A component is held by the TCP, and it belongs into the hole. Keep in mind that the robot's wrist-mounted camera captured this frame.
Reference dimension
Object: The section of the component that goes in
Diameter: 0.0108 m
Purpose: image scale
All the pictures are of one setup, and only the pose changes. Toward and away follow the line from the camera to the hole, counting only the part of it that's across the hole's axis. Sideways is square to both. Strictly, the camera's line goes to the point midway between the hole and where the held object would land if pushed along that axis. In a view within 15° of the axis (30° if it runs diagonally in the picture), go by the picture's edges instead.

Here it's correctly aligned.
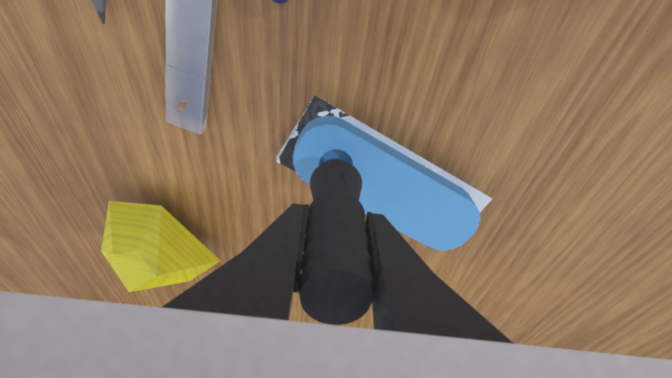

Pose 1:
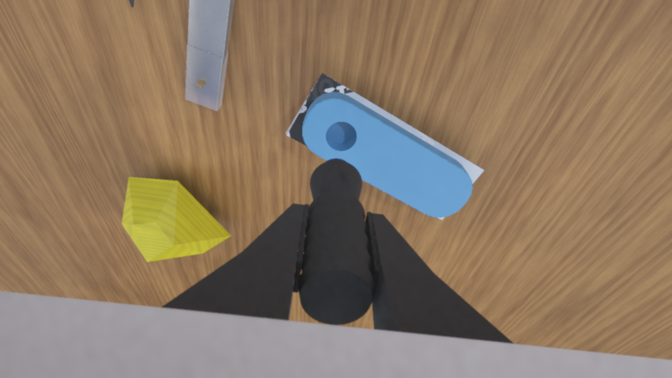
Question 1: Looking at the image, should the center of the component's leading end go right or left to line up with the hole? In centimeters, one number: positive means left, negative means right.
-0.2
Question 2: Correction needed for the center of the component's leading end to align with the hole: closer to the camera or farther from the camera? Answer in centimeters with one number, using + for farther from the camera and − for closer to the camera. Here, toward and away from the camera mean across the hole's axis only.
-0.4
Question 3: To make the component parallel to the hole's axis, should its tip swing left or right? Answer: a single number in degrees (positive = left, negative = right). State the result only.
0.0
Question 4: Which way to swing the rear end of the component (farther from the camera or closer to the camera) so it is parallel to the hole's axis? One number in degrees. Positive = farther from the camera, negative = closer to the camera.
0.0

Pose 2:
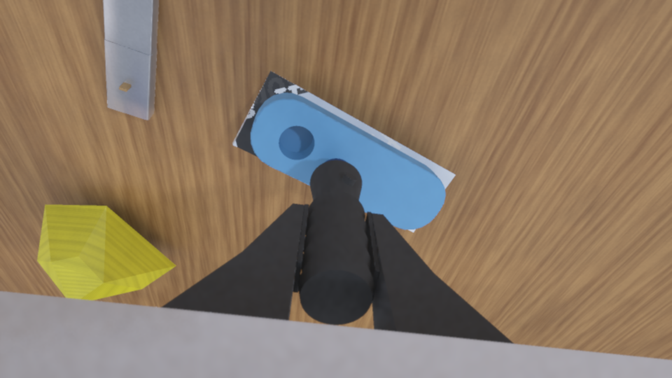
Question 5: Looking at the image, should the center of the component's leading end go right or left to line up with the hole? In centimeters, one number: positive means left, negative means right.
1.0
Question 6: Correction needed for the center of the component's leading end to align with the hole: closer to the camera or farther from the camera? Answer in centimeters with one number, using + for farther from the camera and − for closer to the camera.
-1.1
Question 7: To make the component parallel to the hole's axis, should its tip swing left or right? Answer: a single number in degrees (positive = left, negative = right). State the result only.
7.1
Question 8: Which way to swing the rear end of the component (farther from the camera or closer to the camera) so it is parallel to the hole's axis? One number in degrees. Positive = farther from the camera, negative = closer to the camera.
-1.4

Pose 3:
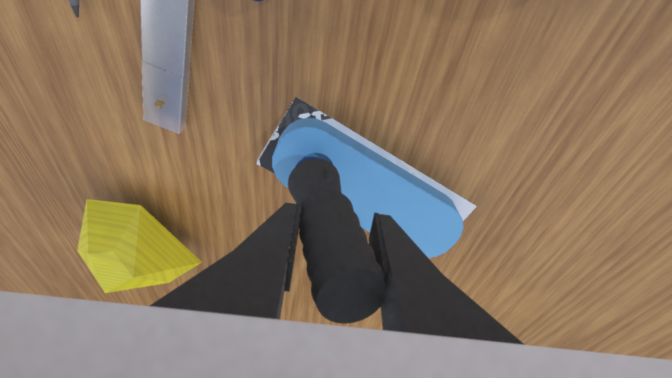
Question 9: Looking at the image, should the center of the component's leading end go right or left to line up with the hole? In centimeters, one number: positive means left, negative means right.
-0.2
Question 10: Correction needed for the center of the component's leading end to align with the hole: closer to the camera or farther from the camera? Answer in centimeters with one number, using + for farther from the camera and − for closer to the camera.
0.0
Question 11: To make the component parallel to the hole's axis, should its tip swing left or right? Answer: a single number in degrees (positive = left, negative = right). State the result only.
-11.4

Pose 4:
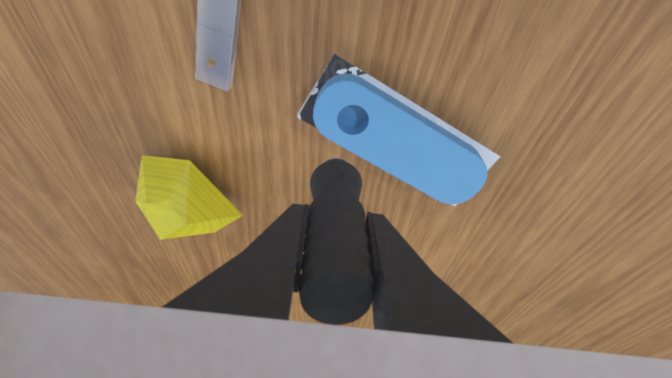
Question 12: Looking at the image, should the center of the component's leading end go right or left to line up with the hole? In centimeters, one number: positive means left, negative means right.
-0.5
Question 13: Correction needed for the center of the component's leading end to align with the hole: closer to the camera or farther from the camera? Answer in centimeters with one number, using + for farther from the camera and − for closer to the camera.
-0.9
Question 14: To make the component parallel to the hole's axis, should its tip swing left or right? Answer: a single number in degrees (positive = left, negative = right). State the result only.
-2.4
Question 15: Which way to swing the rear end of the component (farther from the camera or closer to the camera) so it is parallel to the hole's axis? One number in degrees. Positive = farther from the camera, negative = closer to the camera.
3.6

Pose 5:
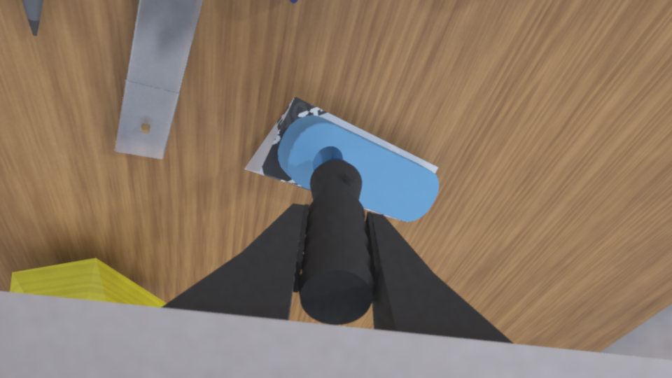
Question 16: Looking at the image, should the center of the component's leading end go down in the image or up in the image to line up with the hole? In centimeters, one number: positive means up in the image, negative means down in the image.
0.1
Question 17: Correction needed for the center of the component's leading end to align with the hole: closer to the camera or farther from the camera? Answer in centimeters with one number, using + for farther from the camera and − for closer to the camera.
0.1
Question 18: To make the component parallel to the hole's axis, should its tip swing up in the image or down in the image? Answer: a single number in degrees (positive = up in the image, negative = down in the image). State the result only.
-19.3
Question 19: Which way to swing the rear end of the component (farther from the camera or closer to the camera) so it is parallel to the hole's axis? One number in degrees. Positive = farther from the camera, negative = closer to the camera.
20.3
